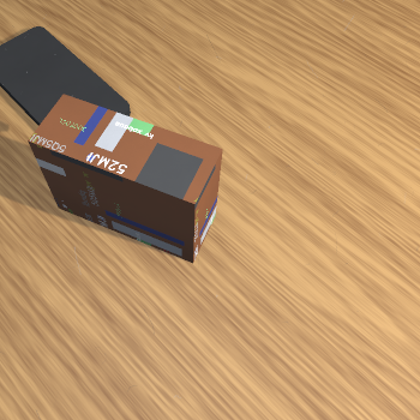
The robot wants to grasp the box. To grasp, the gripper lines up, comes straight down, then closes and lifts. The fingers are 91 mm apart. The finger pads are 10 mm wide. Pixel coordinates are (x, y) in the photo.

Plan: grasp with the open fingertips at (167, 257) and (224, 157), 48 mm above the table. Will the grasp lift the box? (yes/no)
yes
